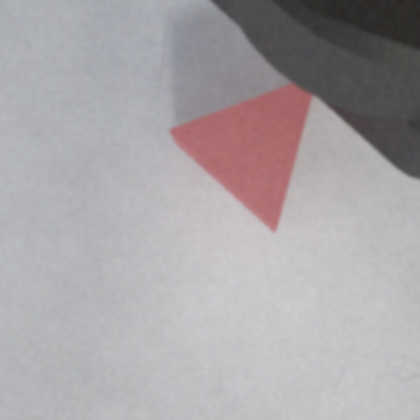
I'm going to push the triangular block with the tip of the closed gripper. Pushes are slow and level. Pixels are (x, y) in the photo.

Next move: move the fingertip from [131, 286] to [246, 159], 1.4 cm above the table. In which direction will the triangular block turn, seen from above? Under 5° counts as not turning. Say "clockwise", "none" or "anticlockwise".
none
